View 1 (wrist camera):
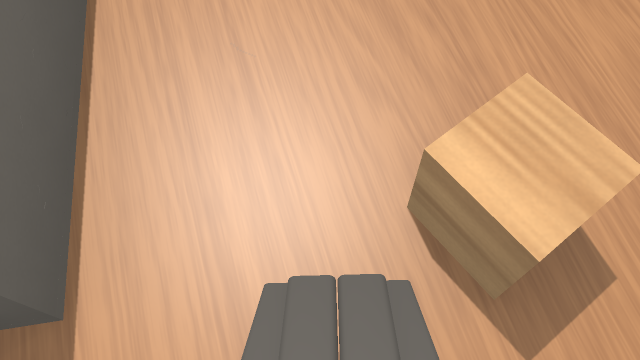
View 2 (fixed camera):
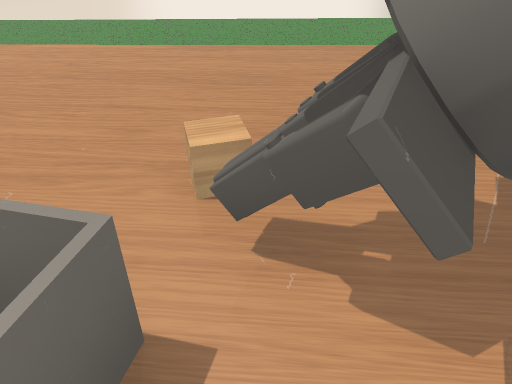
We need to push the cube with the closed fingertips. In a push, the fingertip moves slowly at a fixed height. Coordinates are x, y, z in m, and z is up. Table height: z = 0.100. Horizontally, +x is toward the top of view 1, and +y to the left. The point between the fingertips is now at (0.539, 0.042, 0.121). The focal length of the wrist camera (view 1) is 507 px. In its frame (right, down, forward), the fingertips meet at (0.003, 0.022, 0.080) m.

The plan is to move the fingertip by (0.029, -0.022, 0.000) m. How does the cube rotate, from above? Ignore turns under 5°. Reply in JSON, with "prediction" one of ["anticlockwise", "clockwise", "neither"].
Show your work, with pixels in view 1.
The push goes from (337, 322) to (455, 158).
In view 1, it goes mostly up.
The center of mass is at (509, 190). Projected to the push's height, it's at (524, 170).
The push's line passes left of the center of mass.
Pushing up, left of the center of mass, turns it clockwise.
Answer: {"prediction": "clockwise"}
